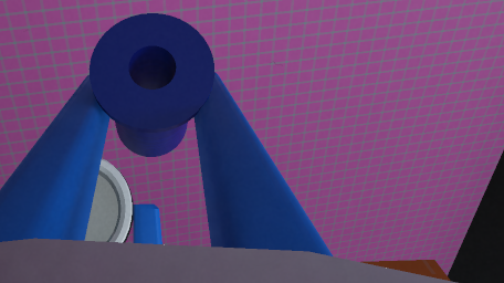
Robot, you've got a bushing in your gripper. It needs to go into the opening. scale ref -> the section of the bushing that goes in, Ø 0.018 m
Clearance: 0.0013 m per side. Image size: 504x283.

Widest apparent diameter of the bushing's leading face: 72 px
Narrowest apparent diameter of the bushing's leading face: 70 px
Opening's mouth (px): [77, 210]
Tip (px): [151, 120]
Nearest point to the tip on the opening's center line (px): [77, 209]
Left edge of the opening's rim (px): [33, 210]
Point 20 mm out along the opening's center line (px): [75, 208]
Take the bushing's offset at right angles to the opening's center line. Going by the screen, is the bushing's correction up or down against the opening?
The correction is down on the screen.
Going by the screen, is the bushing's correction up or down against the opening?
The correction is down on the screen.
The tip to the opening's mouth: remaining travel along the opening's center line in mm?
Can't tell exactly when looking along the axis: about 0 to 10 mm. A look from the side would settle it.
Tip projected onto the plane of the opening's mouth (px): [149, 124]
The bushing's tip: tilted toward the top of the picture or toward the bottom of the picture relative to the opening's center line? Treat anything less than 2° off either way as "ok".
Down
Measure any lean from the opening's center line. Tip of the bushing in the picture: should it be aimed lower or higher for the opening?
higher
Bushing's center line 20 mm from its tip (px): [152, 90]
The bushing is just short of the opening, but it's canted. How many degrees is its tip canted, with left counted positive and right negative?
-6.5°
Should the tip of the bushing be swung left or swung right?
It should be swung left.
